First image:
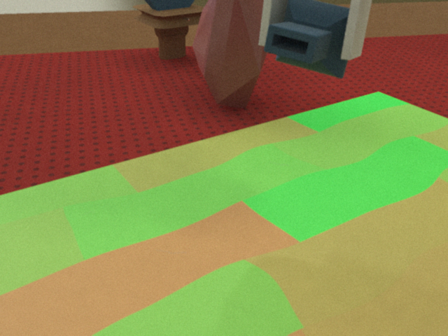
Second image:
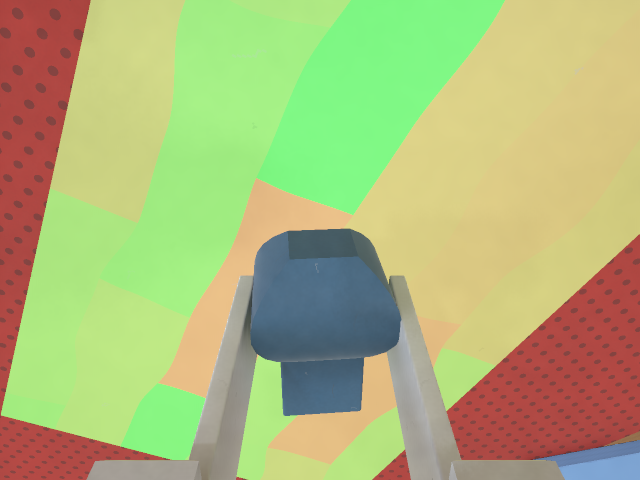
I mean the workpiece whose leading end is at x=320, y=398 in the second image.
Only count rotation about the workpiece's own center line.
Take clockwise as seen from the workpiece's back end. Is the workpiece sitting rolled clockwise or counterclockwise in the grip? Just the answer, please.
counterclockwise

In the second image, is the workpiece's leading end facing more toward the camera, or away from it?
away

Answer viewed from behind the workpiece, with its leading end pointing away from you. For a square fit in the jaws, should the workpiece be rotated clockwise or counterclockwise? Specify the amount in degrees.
5 degrees clockwise
